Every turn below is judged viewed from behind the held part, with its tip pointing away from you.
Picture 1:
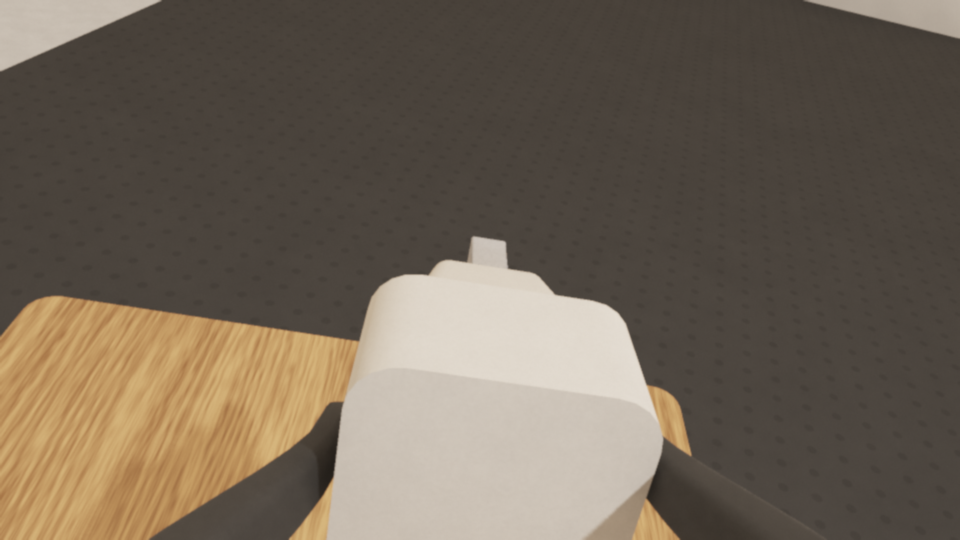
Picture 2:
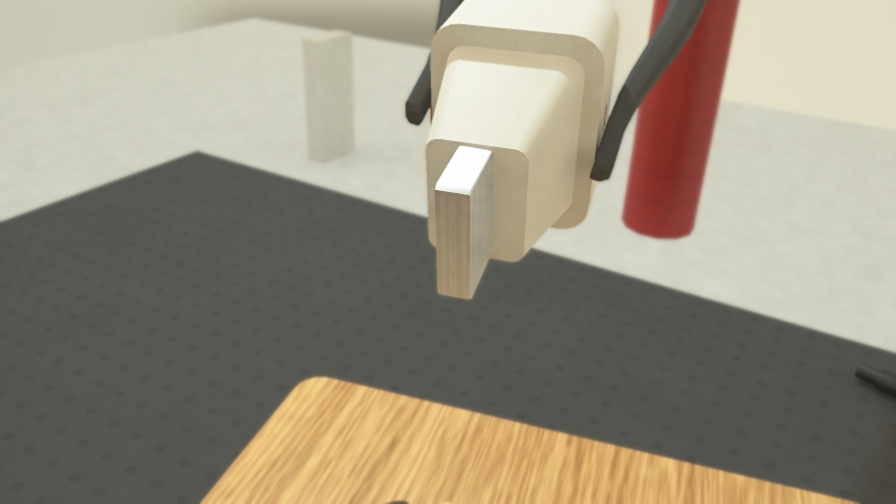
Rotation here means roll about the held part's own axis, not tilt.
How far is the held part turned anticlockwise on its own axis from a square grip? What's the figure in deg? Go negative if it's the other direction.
-10

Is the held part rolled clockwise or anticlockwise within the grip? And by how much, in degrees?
Clockwise, 10°
